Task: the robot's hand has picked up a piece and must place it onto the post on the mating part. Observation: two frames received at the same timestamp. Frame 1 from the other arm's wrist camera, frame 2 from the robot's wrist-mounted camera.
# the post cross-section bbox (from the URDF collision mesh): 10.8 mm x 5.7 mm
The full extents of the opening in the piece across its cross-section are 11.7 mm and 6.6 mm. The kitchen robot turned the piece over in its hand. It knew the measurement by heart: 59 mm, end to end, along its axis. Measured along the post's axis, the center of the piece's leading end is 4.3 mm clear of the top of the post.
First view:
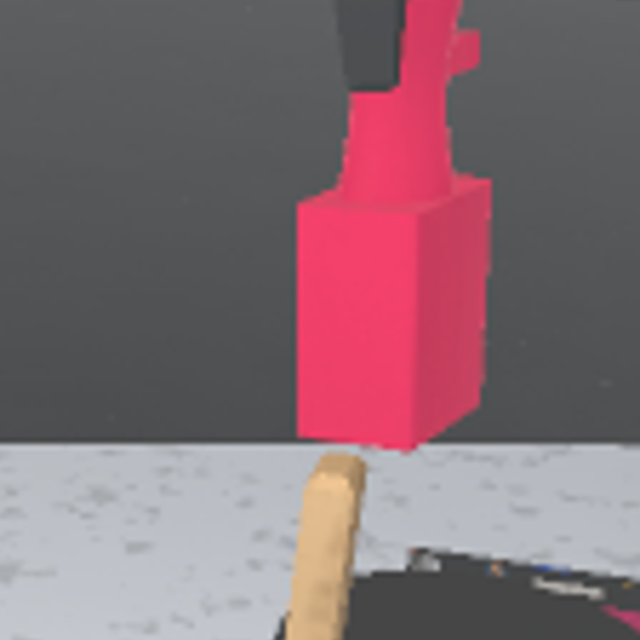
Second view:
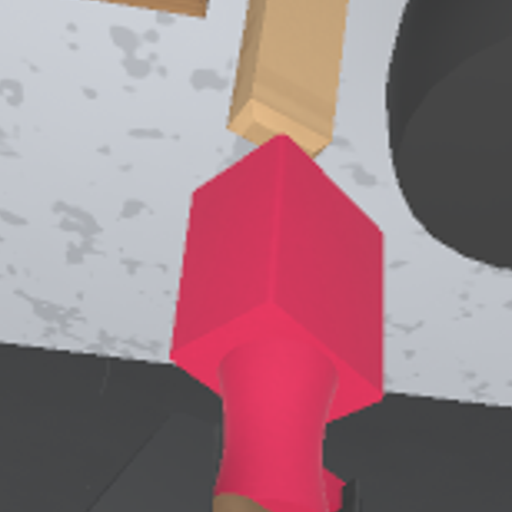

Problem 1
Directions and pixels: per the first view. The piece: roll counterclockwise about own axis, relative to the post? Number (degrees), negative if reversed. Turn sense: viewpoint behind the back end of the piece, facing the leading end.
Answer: -18.0
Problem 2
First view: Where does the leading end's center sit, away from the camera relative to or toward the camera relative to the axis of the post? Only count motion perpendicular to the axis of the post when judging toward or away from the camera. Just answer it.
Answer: away
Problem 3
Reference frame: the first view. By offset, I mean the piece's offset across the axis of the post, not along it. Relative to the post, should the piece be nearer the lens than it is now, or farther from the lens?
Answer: Nearer
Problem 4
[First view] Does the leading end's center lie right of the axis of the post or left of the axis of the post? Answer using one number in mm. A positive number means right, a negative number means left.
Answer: 5.2
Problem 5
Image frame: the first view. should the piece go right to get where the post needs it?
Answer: no
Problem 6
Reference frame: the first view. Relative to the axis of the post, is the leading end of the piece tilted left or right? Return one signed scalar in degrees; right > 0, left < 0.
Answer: 7.5
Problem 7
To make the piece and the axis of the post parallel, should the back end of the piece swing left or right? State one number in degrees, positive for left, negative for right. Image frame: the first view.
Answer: -7.5
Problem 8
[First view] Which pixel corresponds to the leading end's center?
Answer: (390, 420)
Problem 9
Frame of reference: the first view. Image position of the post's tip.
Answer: (338, 464)
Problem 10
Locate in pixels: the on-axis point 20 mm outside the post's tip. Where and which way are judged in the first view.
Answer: (364, 282)
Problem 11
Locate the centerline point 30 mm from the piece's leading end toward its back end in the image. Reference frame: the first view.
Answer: (397, 135)
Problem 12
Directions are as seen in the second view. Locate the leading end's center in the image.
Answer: (289, 213)
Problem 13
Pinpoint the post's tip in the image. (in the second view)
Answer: (277, 144)
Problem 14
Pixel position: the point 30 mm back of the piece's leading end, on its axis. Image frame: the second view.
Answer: (275, 419)
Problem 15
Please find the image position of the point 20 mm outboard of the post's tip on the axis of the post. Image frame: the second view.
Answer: (256, 287)
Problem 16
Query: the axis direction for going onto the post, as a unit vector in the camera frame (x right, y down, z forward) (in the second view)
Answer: [0.13, -0.92, 0.38]
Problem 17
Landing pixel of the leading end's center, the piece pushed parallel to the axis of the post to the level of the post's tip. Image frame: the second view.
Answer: (293, 185)
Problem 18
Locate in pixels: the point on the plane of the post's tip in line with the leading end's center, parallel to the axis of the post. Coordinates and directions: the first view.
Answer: (384, 456)
